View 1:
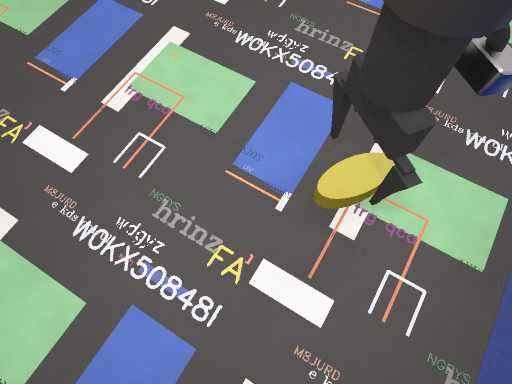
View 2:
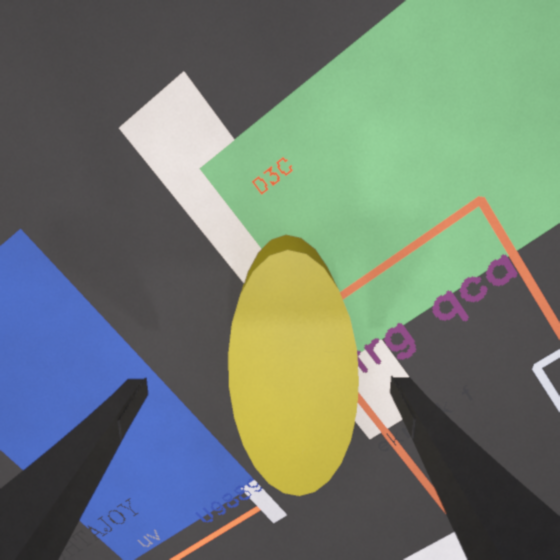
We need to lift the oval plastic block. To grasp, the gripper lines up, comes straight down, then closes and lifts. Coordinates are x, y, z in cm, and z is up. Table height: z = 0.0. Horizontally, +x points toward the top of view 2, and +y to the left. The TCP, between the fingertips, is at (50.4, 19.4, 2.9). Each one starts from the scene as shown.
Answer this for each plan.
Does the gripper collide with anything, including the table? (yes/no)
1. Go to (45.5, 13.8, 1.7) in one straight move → yes
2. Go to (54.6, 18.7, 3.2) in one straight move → no
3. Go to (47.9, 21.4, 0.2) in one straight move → yes
